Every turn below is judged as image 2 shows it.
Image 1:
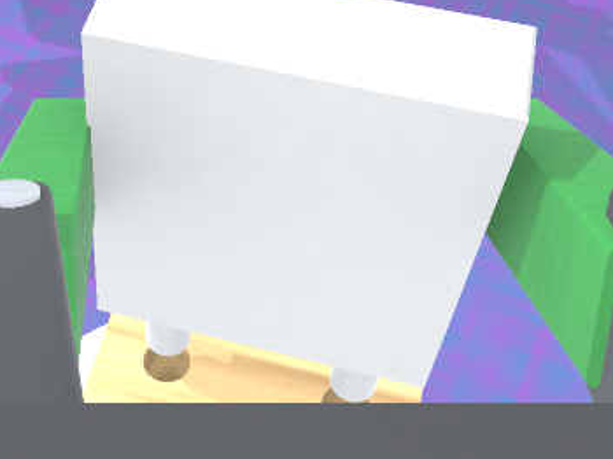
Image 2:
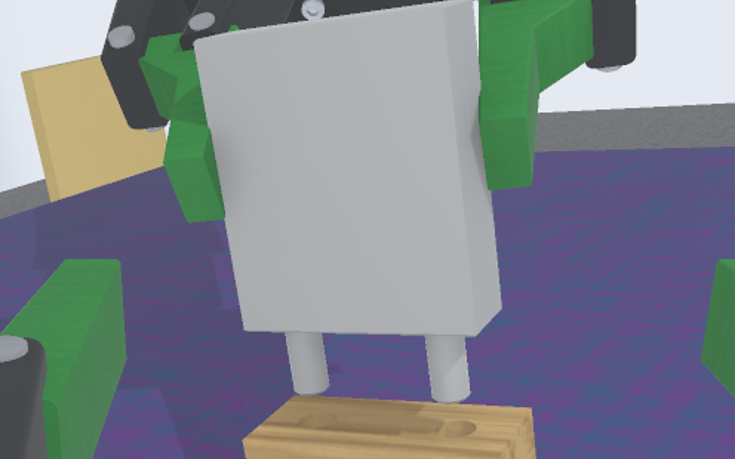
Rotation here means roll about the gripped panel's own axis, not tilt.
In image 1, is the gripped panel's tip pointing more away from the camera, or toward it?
Away

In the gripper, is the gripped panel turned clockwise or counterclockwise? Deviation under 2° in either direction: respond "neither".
Clockwise
